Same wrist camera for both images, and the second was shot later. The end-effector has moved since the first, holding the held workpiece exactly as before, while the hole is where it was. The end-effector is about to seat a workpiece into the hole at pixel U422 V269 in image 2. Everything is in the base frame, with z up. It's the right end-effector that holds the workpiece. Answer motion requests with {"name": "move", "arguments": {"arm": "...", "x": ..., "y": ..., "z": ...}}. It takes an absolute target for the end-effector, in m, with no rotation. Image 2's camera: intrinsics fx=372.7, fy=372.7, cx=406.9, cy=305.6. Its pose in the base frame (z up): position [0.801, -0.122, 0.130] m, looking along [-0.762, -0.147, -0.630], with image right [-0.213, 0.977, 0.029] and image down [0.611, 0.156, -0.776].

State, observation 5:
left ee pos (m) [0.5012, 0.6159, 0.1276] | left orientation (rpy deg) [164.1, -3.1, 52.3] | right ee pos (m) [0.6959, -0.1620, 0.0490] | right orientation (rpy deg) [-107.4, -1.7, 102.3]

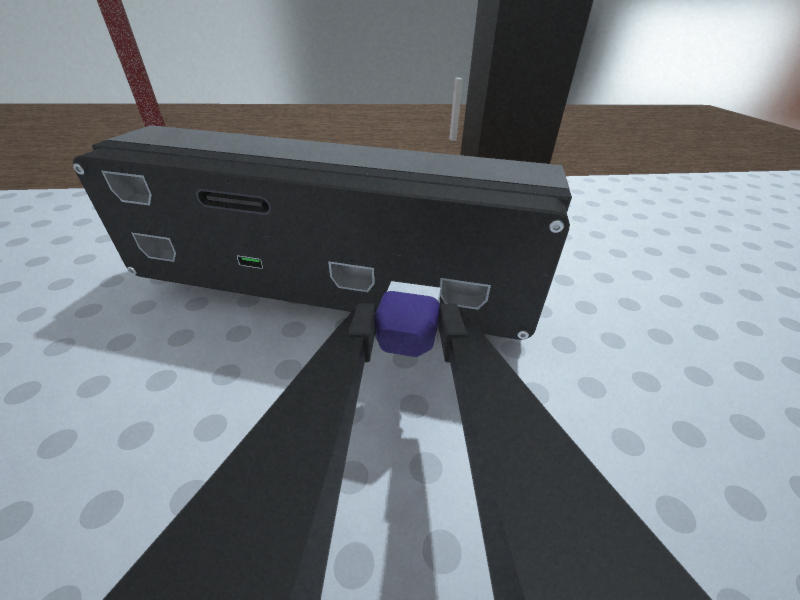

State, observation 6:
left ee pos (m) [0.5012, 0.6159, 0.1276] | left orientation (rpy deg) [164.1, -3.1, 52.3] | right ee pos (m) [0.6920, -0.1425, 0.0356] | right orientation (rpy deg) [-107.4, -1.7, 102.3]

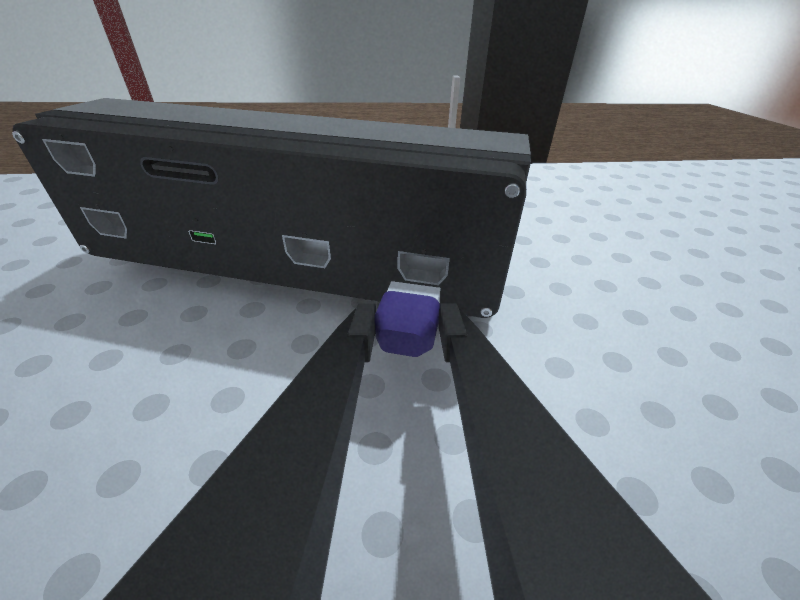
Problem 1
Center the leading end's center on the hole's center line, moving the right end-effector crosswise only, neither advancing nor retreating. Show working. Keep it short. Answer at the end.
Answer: Now at [0.6920, -0.1425, 0.0356]
Move by [0.0000, -0.0002, 0.0030]
x: 0.6920 + 0.0000 = 0.6920
y: -0.1425 - 0.0002 = -0.1427
z: 0.0356 + 0.0030 = 0.0386
Answer: {"name": "move", "arguments": {"arm": "right", "x": 0.6920, "y": -0.1427, "z": 0.0386}}

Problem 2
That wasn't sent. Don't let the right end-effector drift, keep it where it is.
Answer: {"name": "move", "arguments": {"arm": "right", "x": 0.6920, "y": -0.1425, "z": 0.0356}}
